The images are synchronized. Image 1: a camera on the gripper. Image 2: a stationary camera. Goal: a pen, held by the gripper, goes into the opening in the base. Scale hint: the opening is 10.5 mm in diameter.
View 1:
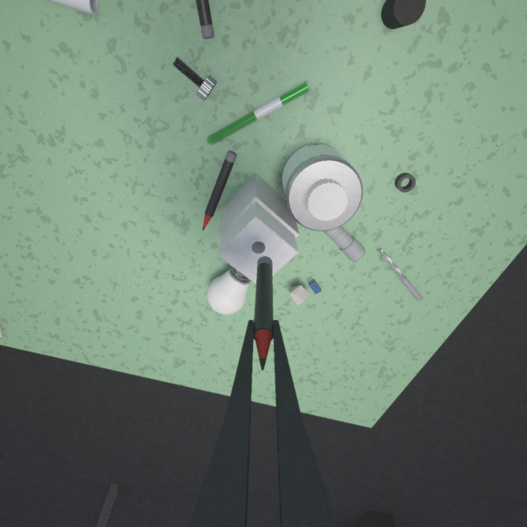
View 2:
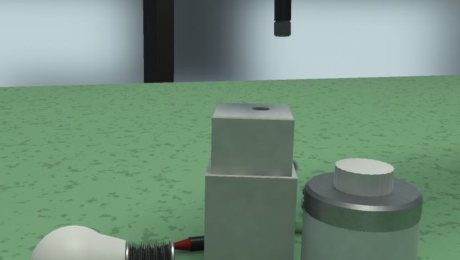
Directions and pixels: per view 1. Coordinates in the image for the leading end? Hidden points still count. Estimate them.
(264, 262)
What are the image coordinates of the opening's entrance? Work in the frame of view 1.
(258, 247)
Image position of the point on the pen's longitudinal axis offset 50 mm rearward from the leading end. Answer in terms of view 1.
(263, 311)
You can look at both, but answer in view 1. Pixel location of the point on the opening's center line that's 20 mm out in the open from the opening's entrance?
(258, 260)
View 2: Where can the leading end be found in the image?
(282, 36)
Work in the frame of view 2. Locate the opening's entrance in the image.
(260, 108)
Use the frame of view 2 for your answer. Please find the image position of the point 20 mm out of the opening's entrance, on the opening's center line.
(261, 74)
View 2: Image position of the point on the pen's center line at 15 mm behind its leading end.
(282, 9)
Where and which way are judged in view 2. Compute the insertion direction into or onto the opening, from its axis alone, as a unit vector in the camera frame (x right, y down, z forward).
[-0.02, 0.98, 0.22]
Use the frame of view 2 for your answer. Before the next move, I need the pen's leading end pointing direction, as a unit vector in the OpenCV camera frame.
[0.00, 0.98, 0.20]
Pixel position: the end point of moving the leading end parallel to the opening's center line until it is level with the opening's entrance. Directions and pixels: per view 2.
(279, 108)
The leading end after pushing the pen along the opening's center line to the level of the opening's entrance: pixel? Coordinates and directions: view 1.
(263, 234)
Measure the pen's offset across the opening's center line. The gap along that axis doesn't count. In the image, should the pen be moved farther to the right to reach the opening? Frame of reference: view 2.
No
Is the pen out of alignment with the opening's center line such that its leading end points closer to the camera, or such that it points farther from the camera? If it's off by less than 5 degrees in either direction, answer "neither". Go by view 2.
neither
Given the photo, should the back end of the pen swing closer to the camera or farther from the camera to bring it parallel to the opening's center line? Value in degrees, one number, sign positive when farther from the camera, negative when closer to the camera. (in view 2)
-1
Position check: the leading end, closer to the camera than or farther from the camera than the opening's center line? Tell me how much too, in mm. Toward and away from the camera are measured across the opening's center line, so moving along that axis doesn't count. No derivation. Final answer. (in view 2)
Farther, 5.1 mm
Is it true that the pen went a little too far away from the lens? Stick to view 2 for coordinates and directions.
Yes
